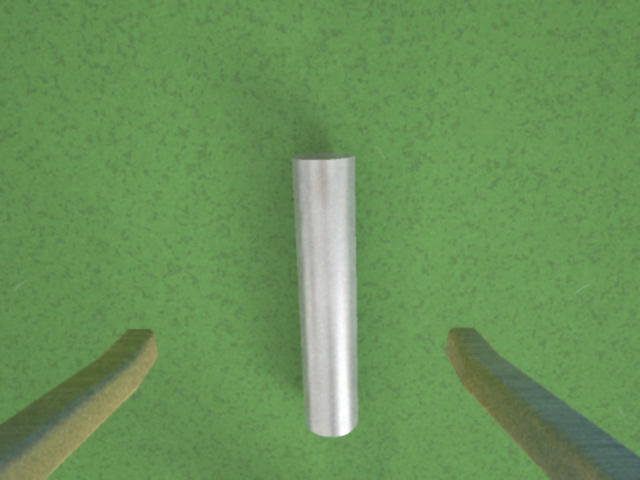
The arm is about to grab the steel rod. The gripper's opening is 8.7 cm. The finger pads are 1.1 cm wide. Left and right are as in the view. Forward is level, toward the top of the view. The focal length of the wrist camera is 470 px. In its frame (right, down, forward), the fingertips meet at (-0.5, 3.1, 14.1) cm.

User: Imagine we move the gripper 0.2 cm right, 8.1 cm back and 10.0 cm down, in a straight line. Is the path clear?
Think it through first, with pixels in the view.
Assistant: Path of the gripper's tip: (302, 344) to (311, 383)
Height above the table: 14.9 cm to 4.8 cm
Nothing is in the way.
Answer: Yes

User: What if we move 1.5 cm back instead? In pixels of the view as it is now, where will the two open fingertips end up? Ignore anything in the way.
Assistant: (161, 388) and (442, 387)

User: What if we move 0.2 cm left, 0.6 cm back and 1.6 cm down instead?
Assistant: (168, 336) and (426, 335)

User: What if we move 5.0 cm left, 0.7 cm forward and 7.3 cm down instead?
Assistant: (93, 248) and (290, 247)

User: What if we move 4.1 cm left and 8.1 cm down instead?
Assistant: (122, 257) and (310, 256)

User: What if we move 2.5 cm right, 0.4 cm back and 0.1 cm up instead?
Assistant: (240, 357) and (529, 356)

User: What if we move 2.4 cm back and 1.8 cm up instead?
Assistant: (144, 456) and (457, 453)
